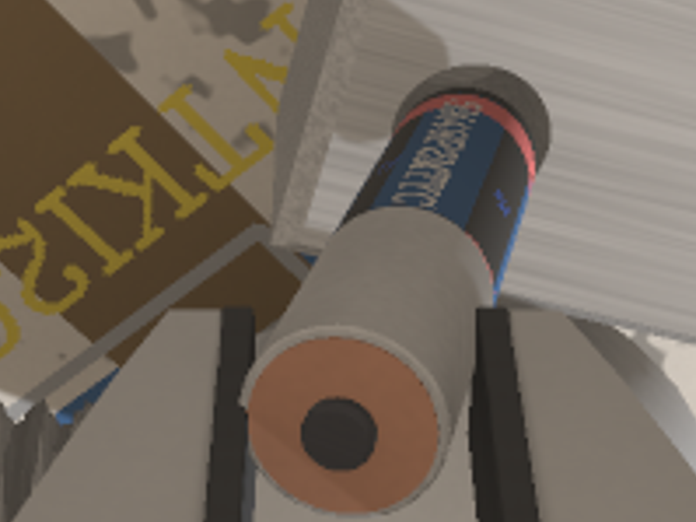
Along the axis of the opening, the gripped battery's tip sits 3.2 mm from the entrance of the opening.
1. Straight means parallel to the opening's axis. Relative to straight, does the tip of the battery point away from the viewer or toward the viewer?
away
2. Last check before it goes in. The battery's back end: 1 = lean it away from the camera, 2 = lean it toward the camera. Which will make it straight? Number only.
1
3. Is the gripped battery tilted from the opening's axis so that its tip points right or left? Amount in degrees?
Right, 10°
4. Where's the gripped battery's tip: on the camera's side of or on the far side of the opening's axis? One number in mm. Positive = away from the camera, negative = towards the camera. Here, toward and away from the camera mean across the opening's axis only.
-0.2
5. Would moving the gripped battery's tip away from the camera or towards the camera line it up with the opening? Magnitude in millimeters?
Away, 0.2 mm
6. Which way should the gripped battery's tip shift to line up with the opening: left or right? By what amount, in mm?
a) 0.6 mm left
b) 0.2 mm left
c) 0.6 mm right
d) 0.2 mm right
c
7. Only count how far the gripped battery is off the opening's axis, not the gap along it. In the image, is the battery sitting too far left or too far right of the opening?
Left
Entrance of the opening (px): (470, 138)
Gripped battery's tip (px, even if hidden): (464, 157)
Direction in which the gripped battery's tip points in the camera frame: [0.21, -0.45, 0.87]
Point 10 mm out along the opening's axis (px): (480, 208)
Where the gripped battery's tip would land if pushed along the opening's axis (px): (461, 136)
